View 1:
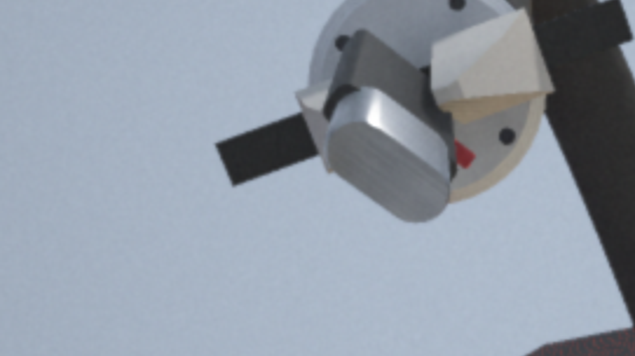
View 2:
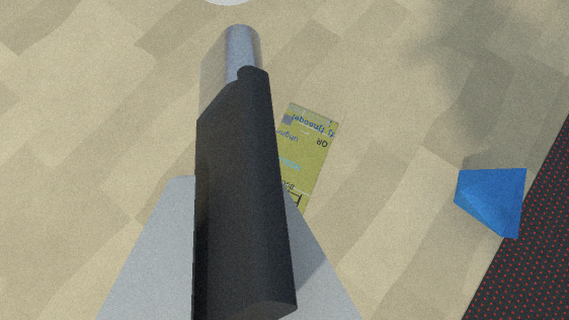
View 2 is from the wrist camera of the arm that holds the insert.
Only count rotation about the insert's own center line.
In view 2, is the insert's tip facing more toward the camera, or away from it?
Away

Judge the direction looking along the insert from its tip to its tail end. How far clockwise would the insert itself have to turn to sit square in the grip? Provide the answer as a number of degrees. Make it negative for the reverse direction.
30.6
